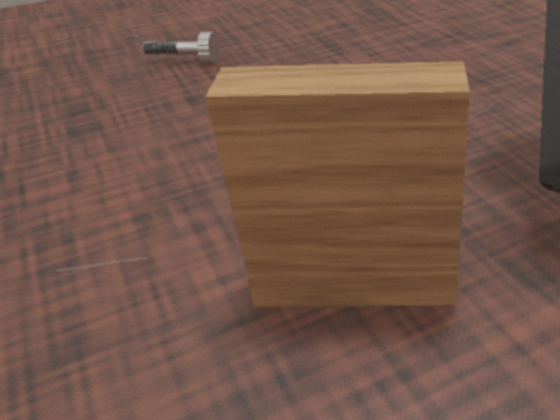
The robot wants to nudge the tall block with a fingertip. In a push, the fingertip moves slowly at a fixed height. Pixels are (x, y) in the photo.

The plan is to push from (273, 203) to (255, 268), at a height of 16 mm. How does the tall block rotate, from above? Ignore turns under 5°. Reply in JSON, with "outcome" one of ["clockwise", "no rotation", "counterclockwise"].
{"outcome": "counterclockwise"}
